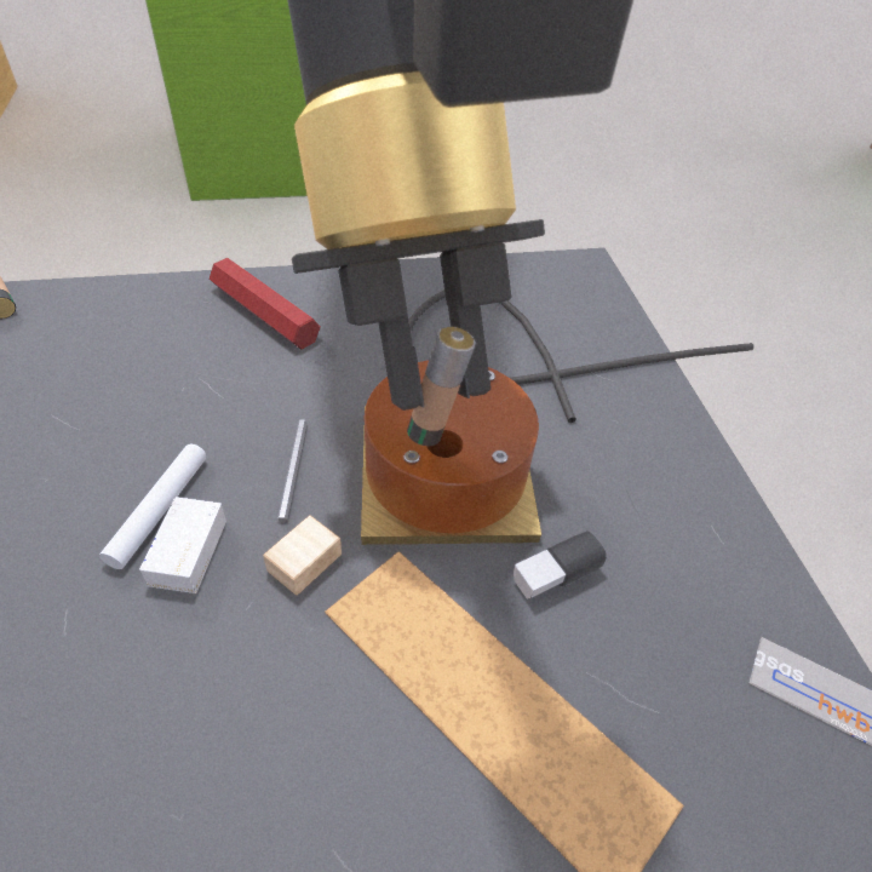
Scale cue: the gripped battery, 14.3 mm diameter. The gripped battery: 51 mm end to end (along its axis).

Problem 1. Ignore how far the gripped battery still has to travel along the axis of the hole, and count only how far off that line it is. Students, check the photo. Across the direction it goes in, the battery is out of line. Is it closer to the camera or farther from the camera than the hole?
Closer
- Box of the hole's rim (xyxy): [426, 429, 463, 457]

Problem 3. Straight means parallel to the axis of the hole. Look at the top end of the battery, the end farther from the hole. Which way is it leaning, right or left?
Right

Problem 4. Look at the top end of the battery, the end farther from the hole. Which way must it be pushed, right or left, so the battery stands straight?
Left
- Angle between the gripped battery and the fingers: 38 degrees
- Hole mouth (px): (444, 443)
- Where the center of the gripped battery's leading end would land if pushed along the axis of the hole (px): (422, 447)
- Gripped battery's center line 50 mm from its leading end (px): (456, 337)

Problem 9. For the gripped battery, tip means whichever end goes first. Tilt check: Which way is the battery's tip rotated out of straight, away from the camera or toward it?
The tip is rotated 4° toward the camera.

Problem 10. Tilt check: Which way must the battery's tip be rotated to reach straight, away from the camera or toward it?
The tip must be rotated 4° away from the camera.
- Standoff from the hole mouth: 8 mm
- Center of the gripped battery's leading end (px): (423, 434)
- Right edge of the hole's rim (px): (463, 445)
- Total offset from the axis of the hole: 10 mm
